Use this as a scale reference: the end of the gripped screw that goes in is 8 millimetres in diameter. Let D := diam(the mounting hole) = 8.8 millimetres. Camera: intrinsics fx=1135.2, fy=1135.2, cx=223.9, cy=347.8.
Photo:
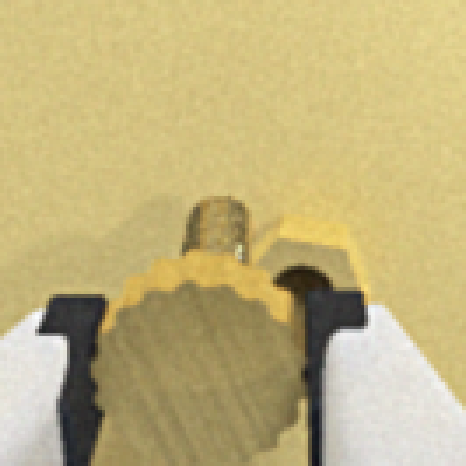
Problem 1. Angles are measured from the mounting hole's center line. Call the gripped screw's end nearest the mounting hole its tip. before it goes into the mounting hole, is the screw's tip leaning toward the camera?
yes
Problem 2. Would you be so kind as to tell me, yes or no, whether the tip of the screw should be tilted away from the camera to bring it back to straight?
Yes
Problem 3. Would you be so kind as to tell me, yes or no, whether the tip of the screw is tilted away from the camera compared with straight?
No
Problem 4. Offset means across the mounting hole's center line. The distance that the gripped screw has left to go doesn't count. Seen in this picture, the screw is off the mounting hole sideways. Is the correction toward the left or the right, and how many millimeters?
Toward the right, 12.1 mm
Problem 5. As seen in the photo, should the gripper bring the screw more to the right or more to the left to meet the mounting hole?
It should bring it more to the right.
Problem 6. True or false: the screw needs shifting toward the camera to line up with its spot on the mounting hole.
False
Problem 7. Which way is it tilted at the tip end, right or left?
left
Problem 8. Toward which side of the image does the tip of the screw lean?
Left
